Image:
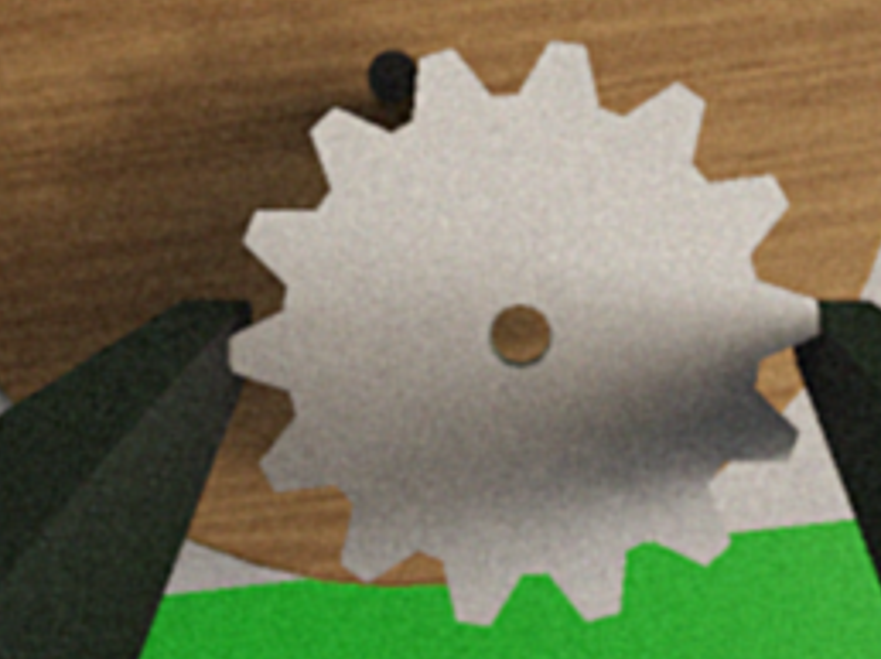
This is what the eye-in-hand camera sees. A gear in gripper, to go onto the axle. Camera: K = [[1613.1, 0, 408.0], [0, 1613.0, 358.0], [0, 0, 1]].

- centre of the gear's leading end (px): [520, 332]
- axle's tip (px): [392, 75]
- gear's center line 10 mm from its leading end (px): [520, 334]
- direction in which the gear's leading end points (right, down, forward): [0.07, -0.04, 1.00]
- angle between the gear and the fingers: 16°
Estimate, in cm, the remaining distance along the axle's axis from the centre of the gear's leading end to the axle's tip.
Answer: Can't tell exactly when looking along the axis: about 0.00 to 0.50 cm. A look from the side would help.
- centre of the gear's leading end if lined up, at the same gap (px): [391, 73]
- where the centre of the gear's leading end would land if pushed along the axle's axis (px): [520, 331]
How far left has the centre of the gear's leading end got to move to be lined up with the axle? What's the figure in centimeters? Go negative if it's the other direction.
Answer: 1.26
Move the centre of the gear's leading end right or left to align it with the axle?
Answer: left
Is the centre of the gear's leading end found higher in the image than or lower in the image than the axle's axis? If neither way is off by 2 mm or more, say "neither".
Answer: lower
